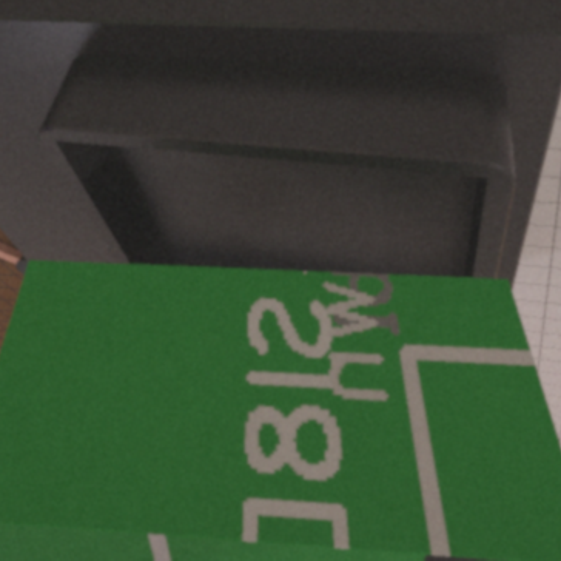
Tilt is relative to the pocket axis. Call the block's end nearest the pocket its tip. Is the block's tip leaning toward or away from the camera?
It's leaning away from the camera.
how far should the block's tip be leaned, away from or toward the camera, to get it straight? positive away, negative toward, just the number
-10°
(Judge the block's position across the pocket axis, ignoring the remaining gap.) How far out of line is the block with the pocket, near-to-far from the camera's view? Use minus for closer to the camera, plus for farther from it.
+1.4 mm
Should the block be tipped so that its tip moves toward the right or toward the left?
Its tip should move toward the right.
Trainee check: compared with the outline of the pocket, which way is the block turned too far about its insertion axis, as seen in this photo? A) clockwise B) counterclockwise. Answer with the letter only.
A
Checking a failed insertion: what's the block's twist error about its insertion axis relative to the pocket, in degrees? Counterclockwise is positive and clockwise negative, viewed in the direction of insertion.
-8°
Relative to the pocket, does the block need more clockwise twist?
No.
